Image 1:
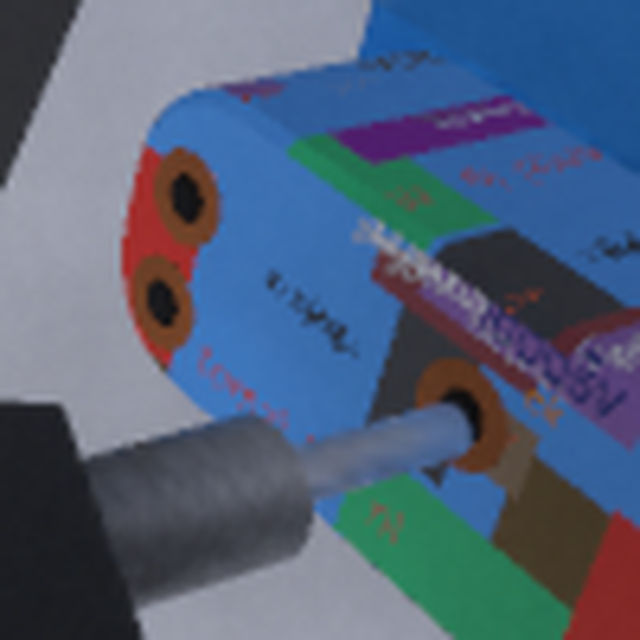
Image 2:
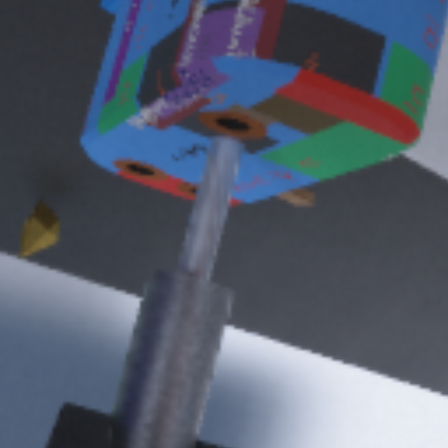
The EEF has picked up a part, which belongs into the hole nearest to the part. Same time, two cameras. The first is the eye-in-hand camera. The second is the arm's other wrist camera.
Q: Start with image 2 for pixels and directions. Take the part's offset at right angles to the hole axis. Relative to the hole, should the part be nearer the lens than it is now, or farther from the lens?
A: Farther
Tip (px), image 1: (455, 428)
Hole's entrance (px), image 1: (461, 415)
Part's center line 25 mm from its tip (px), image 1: (178, 512)
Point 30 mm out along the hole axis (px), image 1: (140, 519)
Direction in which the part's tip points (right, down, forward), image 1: [0.87, -0.16, 0.47]
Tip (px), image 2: (228, 138)
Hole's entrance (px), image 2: (232, 124)
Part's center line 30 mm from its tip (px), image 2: (165, 382)
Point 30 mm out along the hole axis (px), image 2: (170, 362)
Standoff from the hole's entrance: 2.4 mm
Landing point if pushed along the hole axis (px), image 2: (233, 119)
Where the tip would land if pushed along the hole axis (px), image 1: (479, 420)
